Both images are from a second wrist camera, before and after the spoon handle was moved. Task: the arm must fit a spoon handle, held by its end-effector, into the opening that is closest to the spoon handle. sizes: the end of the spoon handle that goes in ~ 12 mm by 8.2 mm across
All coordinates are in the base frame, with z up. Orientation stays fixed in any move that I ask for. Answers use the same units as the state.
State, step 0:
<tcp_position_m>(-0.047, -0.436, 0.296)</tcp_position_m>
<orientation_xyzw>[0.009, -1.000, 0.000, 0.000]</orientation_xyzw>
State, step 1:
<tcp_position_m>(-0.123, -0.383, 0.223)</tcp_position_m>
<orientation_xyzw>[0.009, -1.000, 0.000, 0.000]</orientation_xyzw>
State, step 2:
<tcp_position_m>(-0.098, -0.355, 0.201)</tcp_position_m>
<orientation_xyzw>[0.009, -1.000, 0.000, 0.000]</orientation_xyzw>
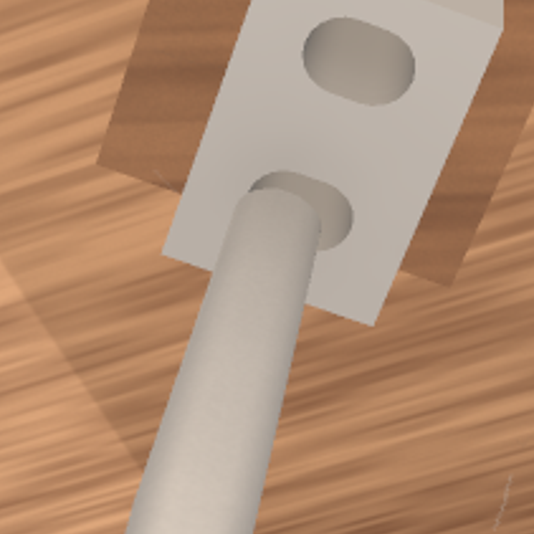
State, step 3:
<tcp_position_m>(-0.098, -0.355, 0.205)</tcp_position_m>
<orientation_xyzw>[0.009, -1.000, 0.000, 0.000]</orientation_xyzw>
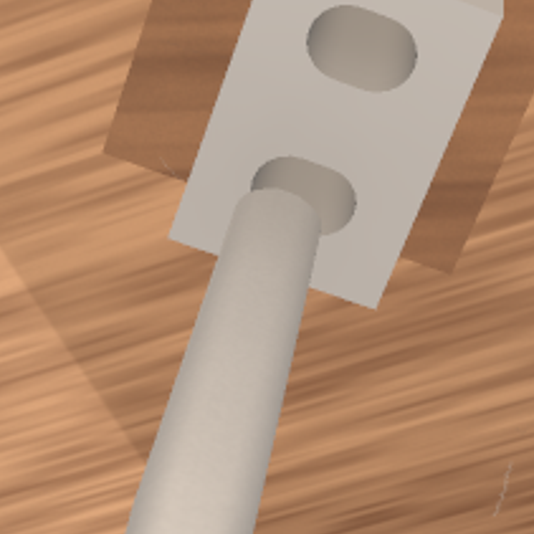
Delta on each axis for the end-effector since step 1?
(0.025, 0.028, -0.018)
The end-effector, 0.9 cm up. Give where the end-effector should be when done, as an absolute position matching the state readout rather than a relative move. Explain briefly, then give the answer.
Now at (-0.098, -0.355, 0.205)
Move by (0.000, 0.000, 0.009)
x: -0.098 + 0.000 = -0.098
y: -0.355 + 0.000 = -0.355
z: 0.205 + 0.009 = 0.214
Answer: (-0.098, -0.355, 0.214)
